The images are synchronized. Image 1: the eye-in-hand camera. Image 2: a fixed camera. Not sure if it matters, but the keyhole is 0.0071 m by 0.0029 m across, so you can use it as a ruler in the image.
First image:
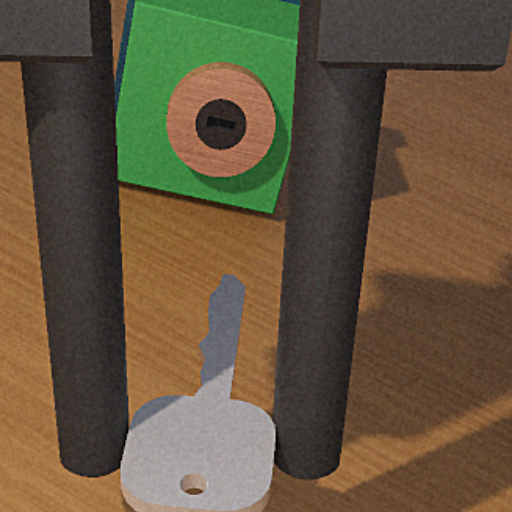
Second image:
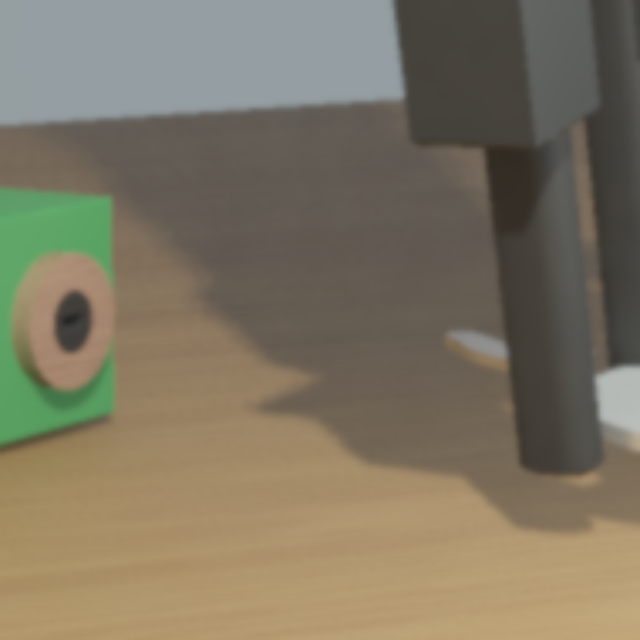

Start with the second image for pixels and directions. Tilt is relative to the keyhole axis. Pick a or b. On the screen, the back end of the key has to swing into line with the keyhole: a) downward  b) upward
b
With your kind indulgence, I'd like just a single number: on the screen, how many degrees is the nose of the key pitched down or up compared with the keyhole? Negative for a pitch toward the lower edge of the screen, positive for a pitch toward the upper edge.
+11°
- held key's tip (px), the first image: (228, 279)
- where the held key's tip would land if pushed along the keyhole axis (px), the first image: (224, 105)
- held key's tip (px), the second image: (448, 339)
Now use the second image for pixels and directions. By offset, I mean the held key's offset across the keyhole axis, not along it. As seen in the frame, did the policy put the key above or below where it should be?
Above
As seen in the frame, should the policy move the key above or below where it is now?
Below
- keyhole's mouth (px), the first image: (220, 124)
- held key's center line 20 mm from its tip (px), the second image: (540, 371)
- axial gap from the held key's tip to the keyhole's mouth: 85.3 mm
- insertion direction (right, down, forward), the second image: [-0.77, -0.16, 0.61]
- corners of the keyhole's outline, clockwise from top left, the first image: (207, 115), (236, 122), (233, 133), (205, 127)
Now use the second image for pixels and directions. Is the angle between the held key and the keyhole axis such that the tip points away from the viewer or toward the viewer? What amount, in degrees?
2° away
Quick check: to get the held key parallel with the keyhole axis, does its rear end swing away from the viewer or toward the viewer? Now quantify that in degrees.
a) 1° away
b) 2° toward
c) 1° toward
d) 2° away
d
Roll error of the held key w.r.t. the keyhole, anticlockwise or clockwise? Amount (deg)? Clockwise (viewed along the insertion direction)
12° anticlockwise
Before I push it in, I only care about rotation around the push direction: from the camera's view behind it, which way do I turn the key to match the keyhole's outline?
Clockwise
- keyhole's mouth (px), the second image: (73, 321)
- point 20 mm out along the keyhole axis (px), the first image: (221, 157)
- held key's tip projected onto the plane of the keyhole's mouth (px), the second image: (71, 297)
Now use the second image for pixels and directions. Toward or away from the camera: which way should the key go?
Away from the camera
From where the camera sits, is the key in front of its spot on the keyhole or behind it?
in front
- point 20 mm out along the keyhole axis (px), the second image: (155, 331)
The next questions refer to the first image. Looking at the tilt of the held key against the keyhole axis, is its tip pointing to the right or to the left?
right
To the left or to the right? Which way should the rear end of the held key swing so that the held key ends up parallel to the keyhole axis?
right
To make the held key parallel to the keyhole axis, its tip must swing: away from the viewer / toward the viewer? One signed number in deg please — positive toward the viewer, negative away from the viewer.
-9
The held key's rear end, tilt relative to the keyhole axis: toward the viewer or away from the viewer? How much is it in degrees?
9° away
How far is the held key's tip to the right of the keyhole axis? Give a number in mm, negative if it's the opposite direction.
1.0
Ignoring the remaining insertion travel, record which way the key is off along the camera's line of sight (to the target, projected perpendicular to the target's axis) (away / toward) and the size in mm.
Toward, 4.7 mm
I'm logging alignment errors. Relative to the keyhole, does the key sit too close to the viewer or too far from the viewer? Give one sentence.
It sits too close to the viewer.
